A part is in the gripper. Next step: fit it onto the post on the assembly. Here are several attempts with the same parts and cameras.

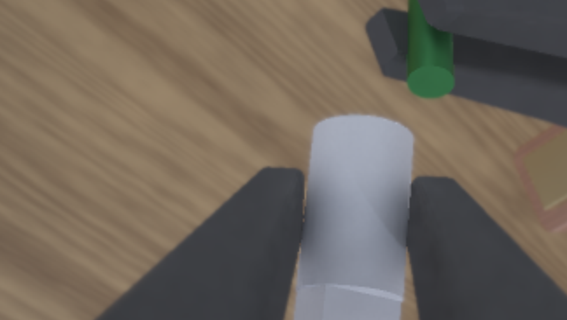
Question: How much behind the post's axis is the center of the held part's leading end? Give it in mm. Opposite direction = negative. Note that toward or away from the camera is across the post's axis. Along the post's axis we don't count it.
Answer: -1

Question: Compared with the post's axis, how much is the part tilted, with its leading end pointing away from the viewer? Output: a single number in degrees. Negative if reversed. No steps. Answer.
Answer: -19.7

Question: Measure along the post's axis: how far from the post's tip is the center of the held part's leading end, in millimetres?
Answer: 12 mm

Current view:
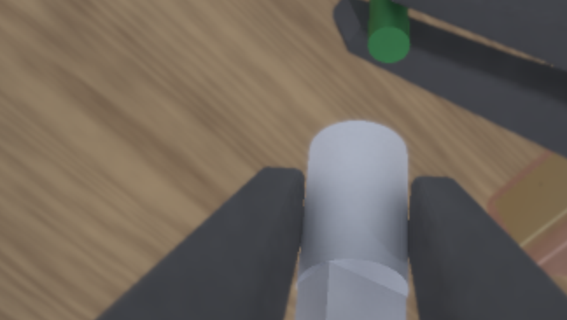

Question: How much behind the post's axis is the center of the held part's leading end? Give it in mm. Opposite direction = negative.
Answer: 2

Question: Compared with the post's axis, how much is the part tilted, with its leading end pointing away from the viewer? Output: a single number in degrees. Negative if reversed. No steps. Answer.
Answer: -10.2

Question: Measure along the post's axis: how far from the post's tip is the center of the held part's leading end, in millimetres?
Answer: 28 mm

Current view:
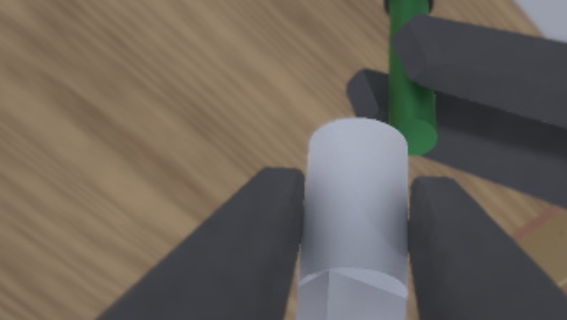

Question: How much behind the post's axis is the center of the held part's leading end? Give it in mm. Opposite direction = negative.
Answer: -1

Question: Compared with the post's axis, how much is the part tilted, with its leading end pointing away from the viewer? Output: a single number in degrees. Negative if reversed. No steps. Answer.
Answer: -14.0

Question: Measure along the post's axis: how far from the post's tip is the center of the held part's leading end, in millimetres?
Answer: 3 mm
